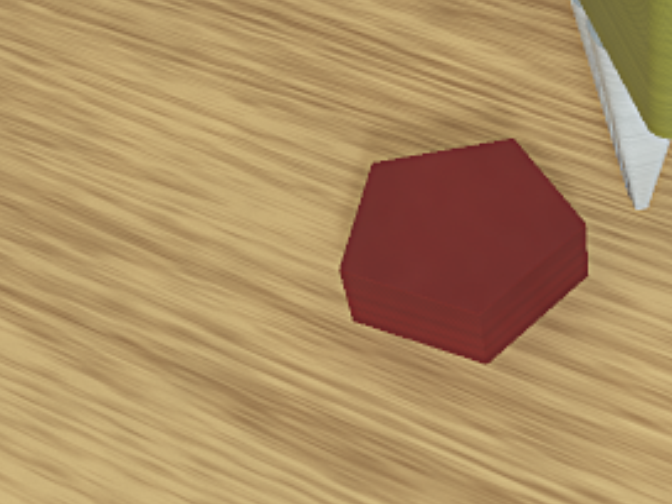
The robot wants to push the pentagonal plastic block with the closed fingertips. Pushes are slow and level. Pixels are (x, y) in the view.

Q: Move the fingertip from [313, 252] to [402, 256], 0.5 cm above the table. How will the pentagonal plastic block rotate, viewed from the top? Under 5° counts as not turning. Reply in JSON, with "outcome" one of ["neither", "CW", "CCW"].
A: {"outcome": "neither"}
